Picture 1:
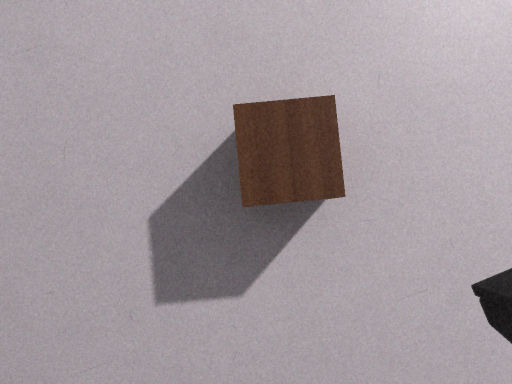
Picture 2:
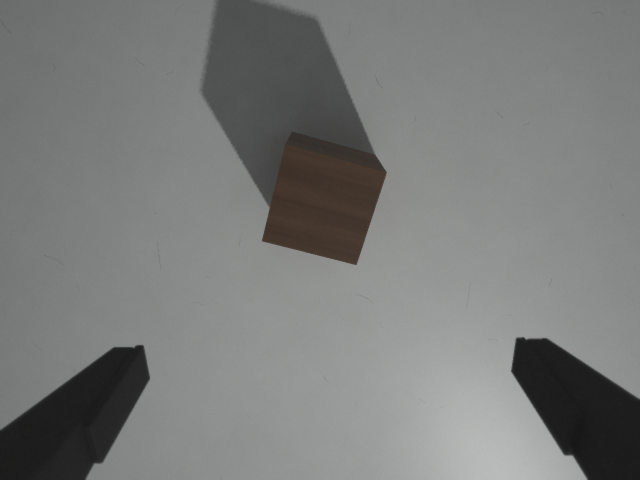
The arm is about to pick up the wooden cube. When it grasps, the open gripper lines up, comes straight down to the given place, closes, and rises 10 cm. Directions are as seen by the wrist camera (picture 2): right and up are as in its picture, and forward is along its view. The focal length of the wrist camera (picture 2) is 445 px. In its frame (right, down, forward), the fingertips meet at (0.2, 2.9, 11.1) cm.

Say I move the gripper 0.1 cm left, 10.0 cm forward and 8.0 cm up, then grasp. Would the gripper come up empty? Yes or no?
Yes

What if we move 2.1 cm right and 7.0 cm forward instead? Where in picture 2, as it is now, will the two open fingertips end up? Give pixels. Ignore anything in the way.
(264, 314) and (488, 309)

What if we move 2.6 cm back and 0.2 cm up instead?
(95, 385) and (572, 376)
